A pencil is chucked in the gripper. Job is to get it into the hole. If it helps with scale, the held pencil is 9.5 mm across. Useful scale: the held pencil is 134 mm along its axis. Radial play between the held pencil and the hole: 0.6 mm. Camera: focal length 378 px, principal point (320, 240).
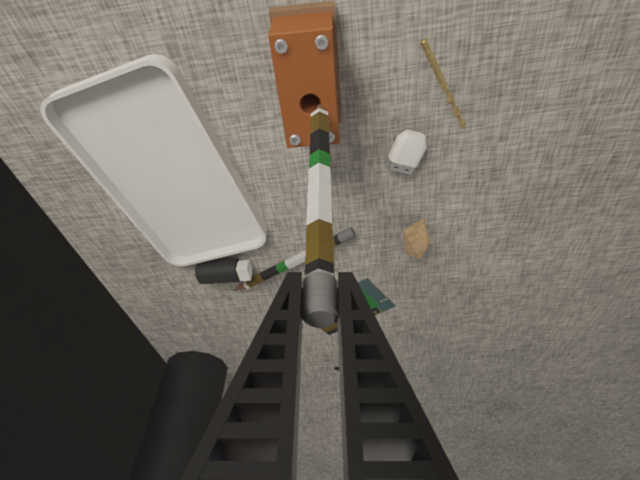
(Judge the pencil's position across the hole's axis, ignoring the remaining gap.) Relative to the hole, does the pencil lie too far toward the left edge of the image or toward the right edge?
It lies too far toward the right edge.
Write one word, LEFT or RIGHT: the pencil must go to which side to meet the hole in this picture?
LEFT
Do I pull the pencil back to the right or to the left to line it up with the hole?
left
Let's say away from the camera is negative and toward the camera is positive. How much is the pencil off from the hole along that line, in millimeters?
+1.8 mm
